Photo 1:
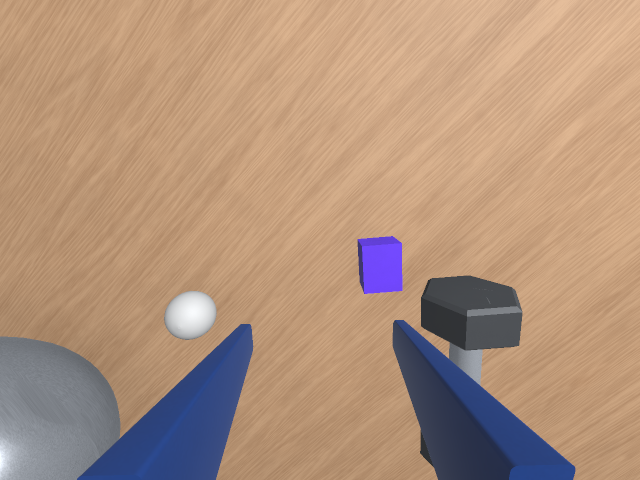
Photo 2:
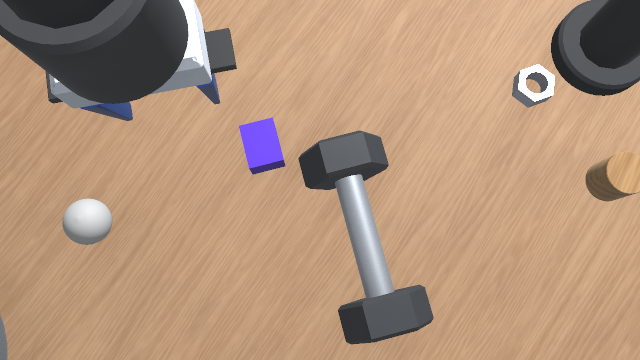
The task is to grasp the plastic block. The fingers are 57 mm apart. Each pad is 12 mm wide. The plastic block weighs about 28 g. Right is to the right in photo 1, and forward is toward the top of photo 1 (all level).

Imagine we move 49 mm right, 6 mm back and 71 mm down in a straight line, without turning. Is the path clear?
Yes.
